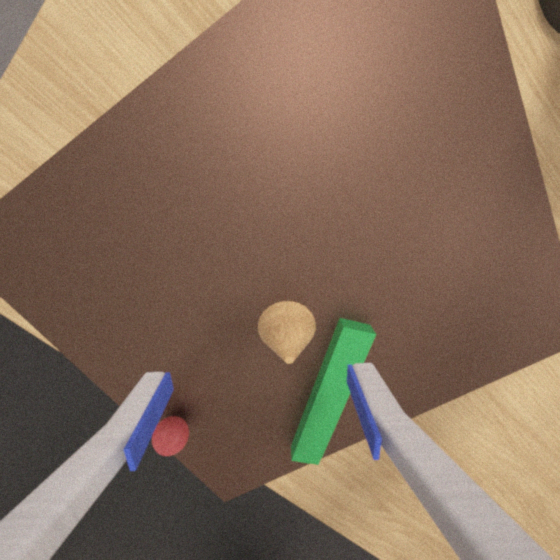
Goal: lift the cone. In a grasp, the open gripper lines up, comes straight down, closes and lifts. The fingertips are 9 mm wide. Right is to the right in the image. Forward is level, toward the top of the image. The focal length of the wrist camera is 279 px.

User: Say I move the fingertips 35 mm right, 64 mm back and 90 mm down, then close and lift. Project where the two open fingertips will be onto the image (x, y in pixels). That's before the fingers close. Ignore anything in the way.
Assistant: [265, 366] and [356, 362]

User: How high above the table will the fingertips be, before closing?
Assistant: 47 mm

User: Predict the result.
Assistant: A finger catches its edge, and pushes it aside.
